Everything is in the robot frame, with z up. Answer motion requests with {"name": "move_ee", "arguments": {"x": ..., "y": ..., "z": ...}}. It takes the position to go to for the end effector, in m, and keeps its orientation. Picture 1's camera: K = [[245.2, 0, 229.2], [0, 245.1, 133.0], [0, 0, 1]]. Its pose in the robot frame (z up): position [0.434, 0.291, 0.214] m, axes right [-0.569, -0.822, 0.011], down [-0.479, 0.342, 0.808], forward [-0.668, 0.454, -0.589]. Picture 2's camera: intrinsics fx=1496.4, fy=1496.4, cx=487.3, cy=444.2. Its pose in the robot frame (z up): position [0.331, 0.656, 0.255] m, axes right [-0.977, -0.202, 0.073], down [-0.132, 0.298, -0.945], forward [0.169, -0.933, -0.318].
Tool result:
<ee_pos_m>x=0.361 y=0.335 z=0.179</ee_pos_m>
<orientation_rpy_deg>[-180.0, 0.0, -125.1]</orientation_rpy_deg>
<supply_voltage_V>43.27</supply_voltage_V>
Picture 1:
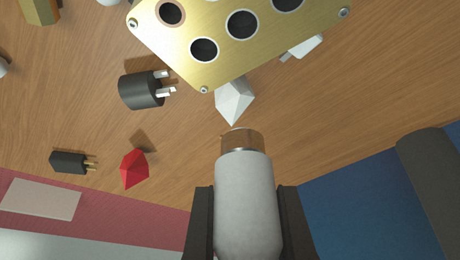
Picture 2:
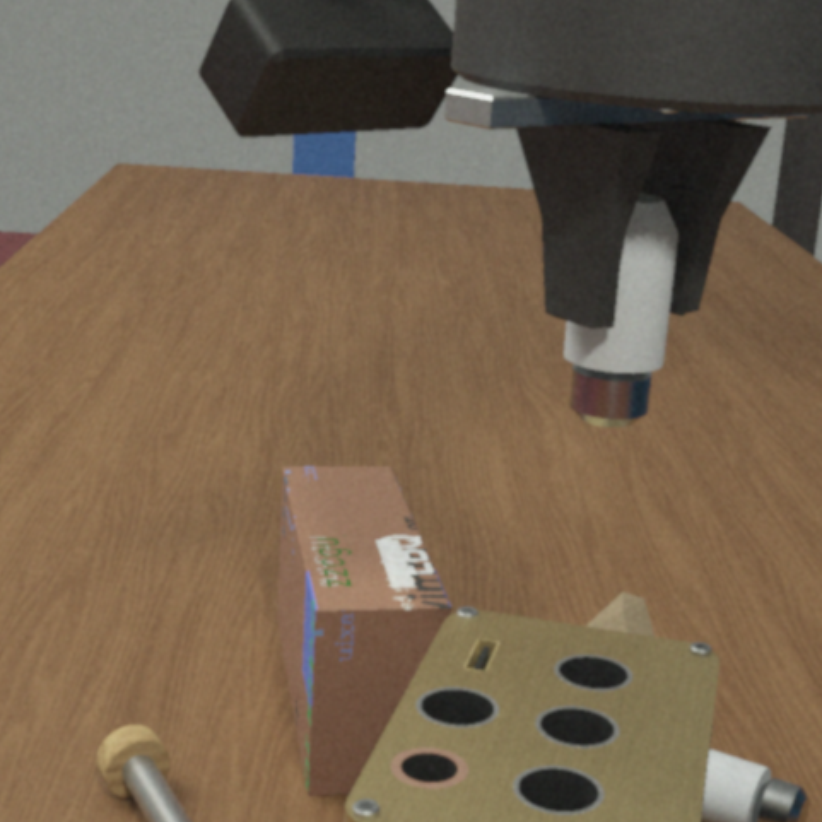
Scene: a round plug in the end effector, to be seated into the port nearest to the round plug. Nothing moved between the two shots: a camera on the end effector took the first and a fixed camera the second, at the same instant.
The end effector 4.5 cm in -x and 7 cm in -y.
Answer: {"name": "move_ee", "arguments": {"x": 0.316, "y": 0.265, "z": 0.179}}
